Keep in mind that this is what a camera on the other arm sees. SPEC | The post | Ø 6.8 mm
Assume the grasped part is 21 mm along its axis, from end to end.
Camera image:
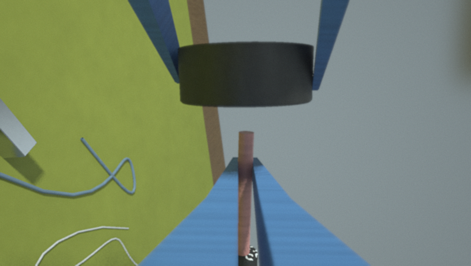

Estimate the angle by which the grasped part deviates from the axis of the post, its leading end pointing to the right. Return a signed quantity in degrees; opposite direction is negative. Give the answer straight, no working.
2
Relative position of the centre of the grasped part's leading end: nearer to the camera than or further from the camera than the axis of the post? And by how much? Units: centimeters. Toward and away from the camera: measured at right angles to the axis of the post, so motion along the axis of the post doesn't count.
Hard to tell from this view: somewhere between 1.3 cm nearer and 0.3 cm nearer. A closer look or another angle would help.
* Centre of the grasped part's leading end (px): [245, 101]
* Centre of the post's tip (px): [246, 132]
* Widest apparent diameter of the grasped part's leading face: 131 px
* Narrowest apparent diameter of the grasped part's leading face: 11 px
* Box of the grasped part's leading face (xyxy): [180, 96, 311, 107]
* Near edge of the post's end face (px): [246, 133]
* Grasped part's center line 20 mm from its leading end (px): [245, 50]
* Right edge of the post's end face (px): [254, 132]
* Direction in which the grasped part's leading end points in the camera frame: [0.01, 0.98, 0.18]
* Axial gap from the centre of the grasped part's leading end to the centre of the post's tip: 1.4 cm
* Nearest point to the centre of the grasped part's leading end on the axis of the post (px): [247, 100]
